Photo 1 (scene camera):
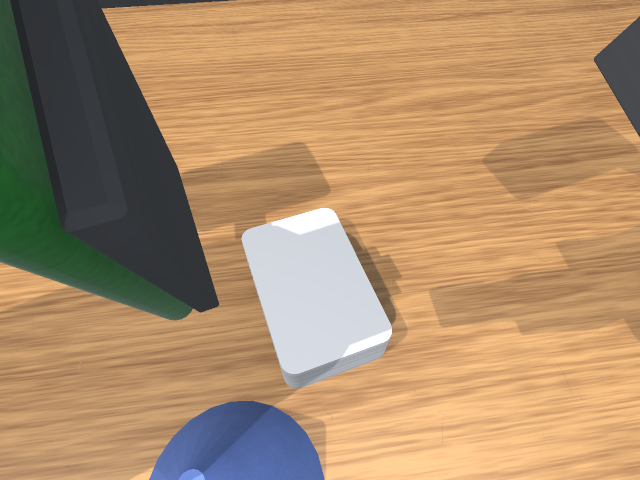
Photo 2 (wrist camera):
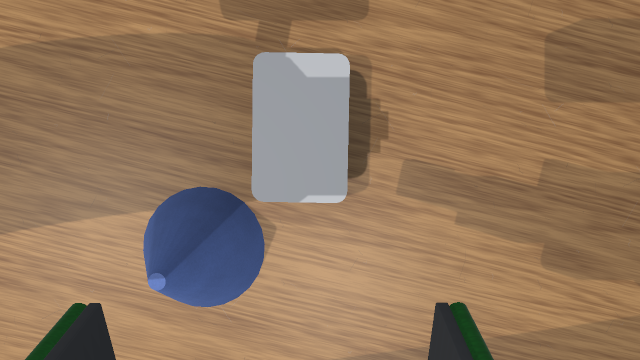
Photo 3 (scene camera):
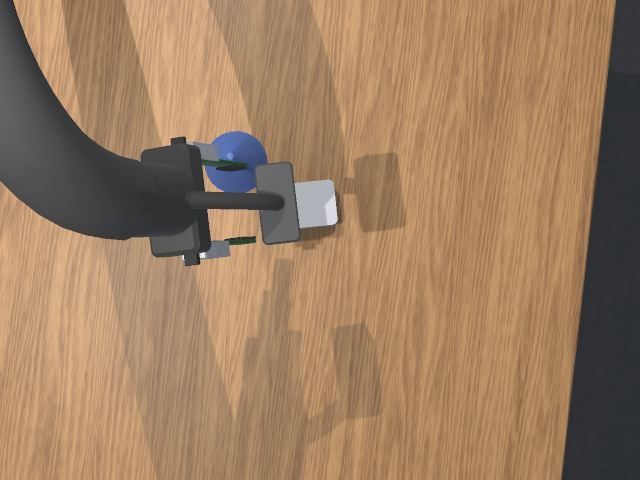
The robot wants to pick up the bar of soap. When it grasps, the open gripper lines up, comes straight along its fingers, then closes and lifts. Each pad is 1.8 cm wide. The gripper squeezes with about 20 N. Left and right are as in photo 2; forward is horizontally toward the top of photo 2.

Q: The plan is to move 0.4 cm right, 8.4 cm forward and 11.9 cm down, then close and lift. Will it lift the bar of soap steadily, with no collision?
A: No
